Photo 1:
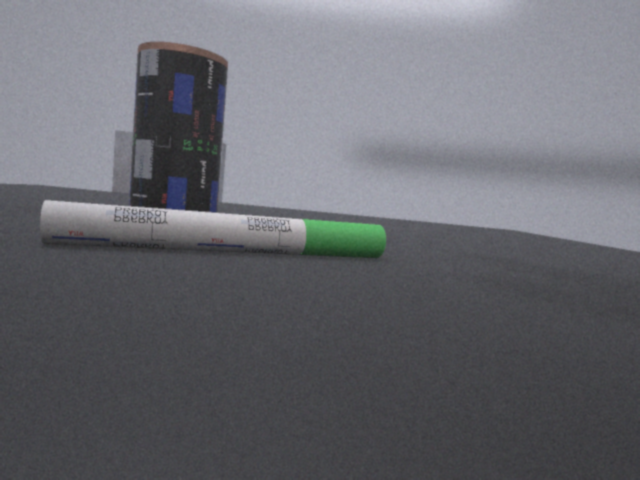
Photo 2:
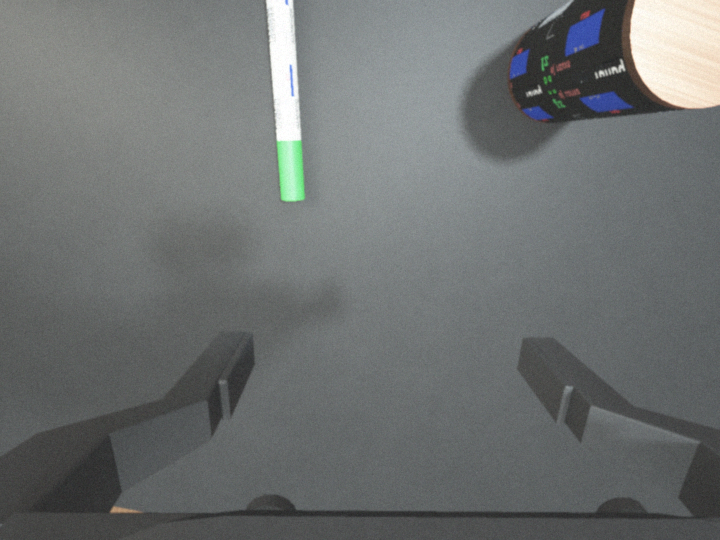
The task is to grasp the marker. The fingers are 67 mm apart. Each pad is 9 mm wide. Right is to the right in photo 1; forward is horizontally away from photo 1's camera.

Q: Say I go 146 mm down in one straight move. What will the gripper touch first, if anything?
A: Nothing
